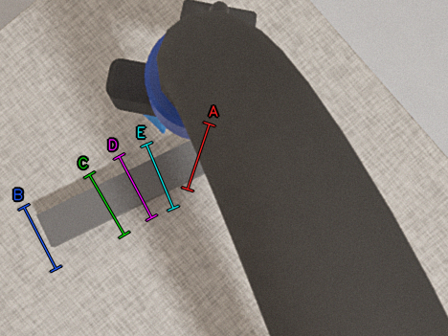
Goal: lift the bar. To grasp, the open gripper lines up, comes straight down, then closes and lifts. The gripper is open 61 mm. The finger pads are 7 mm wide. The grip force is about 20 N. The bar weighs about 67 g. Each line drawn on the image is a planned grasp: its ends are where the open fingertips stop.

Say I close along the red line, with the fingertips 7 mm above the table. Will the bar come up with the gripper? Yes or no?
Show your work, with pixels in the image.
Open fingertips: [187, 189] and [209, 124]
Way in: clear.
The fingers overlap it by 9 mm from their tips.
They meet a corner or a slope.
That's too steep for friction to hold.
Answer: No
